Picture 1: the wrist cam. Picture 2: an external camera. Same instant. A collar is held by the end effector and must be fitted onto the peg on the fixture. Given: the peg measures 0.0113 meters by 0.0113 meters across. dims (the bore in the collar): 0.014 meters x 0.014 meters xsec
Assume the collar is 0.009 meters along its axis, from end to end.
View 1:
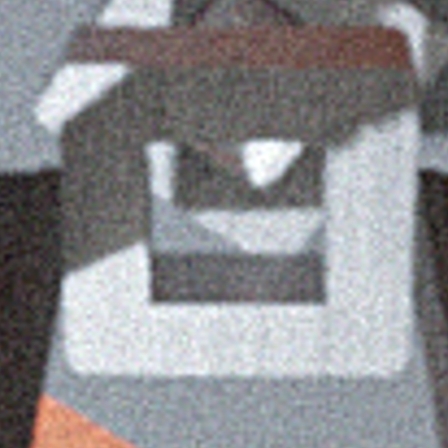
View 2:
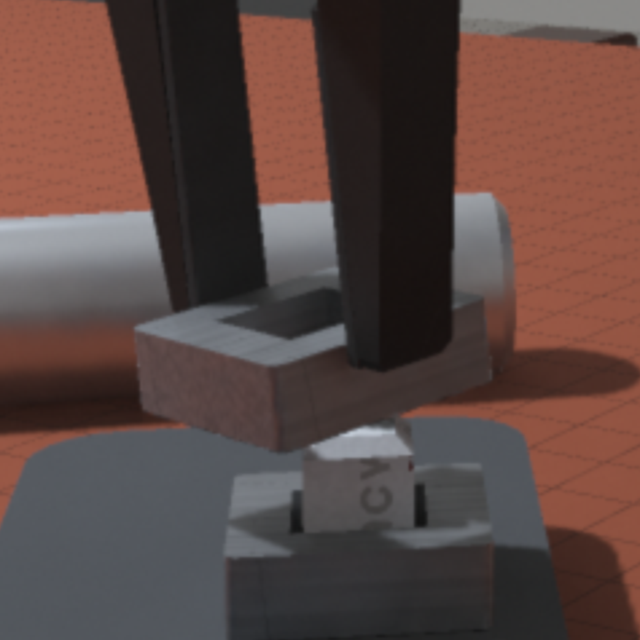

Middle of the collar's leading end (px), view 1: [238, 176]
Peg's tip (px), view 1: [251, 113]
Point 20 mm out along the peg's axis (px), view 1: [264, 209]
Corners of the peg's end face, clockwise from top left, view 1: [240, 50], [317, 102], [261, 173], [185, 124]
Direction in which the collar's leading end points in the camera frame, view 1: [-0.02, -0.42, 0.91]
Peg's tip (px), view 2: [357, 424]
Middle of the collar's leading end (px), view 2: [317, 396]
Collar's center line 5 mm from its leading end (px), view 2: [312, 348]
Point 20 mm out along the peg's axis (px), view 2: [353, 232]
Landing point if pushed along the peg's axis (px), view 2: [317, 430]
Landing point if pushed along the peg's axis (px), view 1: [236, 160]
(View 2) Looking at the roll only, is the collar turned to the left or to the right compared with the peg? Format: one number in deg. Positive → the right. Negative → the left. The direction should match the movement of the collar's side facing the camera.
36
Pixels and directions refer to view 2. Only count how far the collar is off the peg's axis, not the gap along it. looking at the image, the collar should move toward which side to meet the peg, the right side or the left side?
the right side
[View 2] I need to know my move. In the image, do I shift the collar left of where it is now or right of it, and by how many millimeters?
Right of it, 4.1 mm
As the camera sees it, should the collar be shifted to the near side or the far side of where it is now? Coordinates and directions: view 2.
the far side
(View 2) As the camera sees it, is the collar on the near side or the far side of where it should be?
the near side
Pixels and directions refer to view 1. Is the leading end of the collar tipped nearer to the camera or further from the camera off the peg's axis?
Nearer
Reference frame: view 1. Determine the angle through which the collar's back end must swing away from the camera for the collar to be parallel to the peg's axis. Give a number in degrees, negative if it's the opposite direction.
-4
